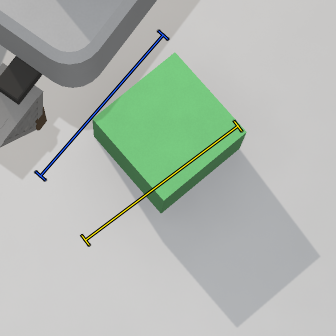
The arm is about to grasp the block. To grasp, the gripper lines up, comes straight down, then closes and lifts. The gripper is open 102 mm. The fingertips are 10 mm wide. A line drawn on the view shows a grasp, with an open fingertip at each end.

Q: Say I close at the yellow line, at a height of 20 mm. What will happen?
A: It's held firmly, and lifts cleanly.
